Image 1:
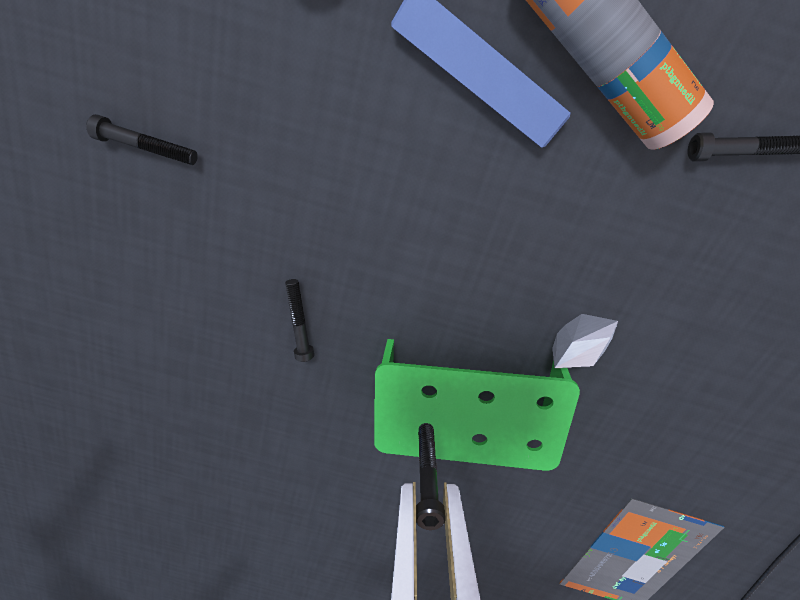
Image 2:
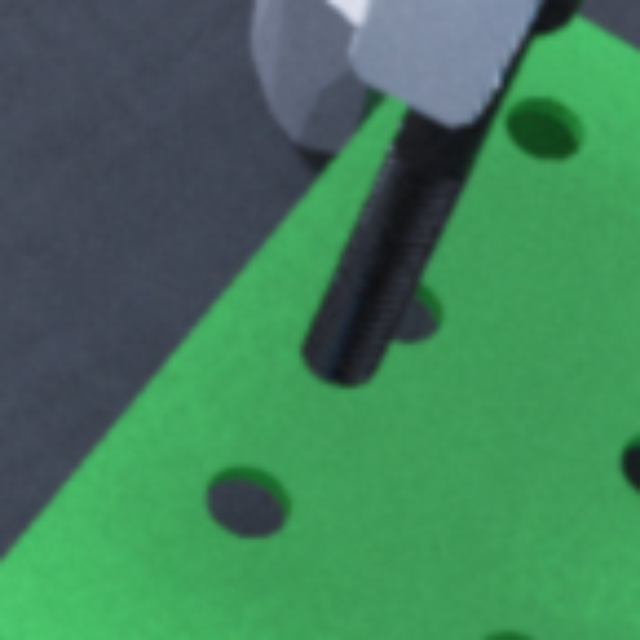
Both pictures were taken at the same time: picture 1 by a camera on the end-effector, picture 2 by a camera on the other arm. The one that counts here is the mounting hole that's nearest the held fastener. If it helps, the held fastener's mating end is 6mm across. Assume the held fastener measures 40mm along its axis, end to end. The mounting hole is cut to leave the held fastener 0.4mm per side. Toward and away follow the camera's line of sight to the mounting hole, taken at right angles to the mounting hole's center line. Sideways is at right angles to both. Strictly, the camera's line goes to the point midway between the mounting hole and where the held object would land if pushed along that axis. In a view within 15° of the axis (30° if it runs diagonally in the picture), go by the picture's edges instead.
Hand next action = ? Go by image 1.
Swing the held fastener's tail end 5° to the left, pivoting on its leading end. Shift the held fastener 2 mm nearer to the camera. Then push it straight in.
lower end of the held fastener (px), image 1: (426, 428)
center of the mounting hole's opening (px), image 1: (429, 391)
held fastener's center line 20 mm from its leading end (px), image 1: (428, 469)
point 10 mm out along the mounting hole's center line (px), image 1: (427, 407)
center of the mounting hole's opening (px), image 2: (248, 502)
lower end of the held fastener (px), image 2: (338, 359)
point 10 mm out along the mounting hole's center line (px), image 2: (282, 427)
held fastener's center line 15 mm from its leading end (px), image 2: (405, 214)
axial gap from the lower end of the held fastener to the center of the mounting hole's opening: 20 mm
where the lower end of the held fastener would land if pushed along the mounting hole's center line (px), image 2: (265, 514)
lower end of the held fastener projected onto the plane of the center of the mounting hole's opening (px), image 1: (428, 394)
